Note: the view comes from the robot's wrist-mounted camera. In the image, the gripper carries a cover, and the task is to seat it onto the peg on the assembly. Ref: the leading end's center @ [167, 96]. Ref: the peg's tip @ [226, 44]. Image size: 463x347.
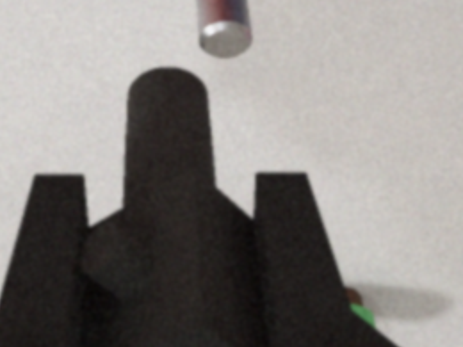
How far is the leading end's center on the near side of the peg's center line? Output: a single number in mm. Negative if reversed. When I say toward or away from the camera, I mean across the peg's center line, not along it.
-4.0
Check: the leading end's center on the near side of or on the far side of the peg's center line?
Far side
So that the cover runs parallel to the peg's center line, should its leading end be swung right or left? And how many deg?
0°
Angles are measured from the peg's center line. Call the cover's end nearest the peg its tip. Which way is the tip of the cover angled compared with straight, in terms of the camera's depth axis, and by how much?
Away from the camera, 9°
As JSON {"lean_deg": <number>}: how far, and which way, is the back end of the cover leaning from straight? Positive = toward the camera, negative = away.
{"lean_deg": 9}
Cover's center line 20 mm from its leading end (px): [169, 183]
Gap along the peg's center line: 8.5 mm
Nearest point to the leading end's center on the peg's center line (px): [229, 80]
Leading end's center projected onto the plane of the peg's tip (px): [166, 60]
